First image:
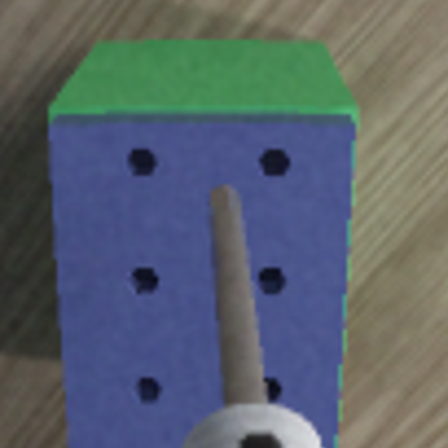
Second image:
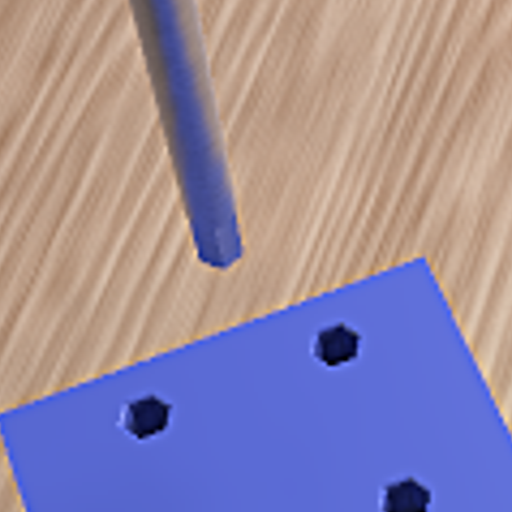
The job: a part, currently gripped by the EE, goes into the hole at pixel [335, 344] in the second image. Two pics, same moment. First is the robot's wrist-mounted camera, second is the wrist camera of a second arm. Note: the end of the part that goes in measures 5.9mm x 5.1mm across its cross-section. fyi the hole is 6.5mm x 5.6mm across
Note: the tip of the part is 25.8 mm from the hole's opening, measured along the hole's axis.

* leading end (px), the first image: [223, 197]
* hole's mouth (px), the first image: [273, 163]
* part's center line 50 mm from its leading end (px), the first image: [240, 356]
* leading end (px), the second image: [220, 248]
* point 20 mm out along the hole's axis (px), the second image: [308, 251]
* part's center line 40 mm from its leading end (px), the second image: [172, 42]
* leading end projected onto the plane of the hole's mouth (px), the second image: [264, 369]
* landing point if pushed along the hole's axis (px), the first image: [223, 161]
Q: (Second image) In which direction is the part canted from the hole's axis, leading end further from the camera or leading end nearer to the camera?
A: further
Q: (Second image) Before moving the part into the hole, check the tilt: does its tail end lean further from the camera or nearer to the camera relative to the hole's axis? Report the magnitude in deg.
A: nearer, 10°
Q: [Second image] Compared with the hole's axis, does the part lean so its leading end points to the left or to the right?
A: left
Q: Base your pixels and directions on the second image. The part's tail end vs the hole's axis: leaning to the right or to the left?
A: right
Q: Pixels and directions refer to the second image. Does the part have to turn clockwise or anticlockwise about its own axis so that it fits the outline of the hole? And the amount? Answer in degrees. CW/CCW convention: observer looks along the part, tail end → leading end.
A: clockwise, 20°
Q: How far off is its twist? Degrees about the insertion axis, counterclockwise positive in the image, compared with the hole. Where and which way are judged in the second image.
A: +20
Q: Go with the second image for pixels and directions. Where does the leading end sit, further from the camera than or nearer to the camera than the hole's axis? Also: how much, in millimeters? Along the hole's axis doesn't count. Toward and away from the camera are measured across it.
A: 0 mm
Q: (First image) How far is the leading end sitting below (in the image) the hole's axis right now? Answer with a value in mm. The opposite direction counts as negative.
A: 0
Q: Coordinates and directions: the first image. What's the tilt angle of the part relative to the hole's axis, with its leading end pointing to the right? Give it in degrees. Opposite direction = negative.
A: -3
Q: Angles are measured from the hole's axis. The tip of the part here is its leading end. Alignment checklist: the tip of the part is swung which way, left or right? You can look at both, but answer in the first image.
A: left
